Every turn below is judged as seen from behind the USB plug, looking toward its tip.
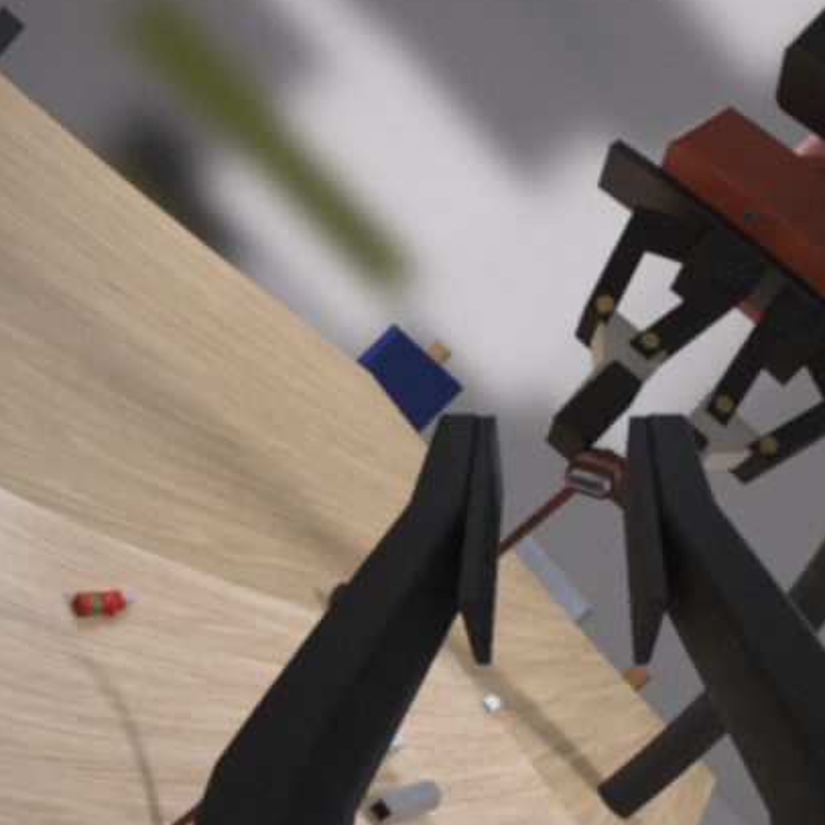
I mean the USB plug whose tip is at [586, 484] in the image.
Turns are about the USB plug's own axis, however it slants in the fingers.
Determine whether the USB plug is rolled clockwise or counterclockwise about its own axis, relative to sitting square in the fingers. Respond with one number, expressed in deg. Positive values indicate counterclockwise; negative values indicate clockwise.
-24
